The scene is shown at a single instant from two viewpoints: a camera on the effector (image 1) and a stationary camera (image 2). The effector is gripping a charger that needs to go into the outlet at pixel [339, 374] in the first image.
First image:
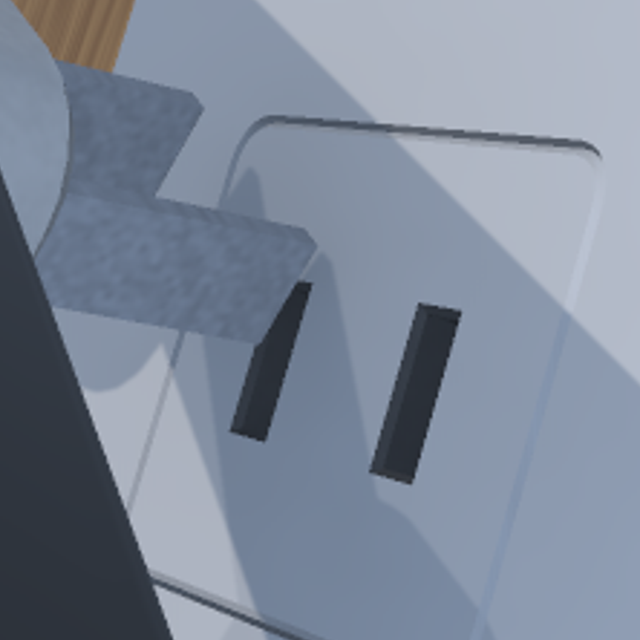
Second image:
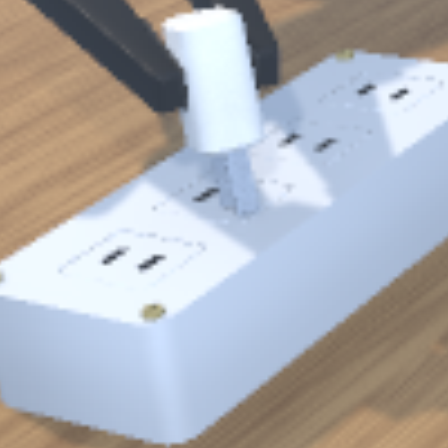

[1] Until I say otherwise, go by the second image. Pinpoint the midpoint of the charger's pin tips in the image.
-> [240, 209]
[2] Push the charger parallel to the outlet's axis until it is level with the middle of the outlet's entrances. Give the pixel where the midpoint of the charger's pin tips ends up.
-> [241, 214]
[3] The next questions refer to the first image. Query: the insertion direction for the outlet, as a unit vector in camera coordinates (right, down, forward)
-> [0.86, 0.35, 0.37]
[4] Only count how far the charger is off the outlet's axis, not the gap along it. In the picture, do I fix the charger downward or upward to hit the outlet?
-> Fix it downward in the picture.
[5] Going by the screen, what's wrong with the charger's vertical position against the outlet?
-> It's high
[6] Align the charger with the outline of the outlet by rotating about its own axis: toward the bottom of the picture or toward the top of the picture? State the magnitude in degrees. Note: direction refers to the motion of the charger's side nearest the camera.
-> up, 29 degrees
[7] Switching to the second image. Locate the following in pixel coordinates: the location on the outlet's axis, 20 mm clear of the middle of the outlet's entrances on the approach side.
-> [211, 133]
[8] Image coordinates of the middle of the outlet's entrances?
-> [224, 197]
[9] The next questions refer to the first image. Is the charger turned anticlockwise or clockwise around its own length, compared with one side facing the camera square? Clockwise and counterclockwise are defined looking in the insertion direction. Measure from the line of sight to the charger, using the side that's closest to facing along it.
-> clockwise
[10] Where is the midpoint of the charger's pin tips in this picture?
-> [230, 215]
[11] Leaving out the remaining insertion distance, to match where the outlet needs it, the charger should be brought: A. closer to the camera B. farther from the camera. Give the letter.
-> A
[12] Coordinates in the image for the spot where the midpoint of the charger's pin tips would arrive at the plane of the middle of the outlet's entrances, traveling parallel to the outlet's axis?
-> [253, 224]
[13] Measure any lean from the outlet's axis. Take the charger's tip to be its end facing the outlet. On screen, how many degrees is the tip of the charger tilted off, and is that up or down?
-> 7°, up
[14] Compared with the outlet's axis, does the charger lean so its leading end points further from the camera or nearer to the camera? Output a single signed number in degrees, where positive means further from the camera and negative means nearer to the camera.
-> +9
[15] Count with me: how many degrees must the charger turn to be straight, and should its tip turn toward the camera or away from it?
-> 9 degrees, toward the camera.
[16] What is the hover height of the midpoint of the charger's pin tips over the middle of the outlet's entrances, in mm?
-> 1.5 mm
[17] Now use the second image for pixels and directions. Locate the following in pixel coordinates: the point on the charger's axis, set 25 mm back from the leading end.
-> [222, 121]
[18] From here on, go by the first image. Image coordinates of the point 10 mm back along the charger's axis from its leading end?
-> [79, 183]
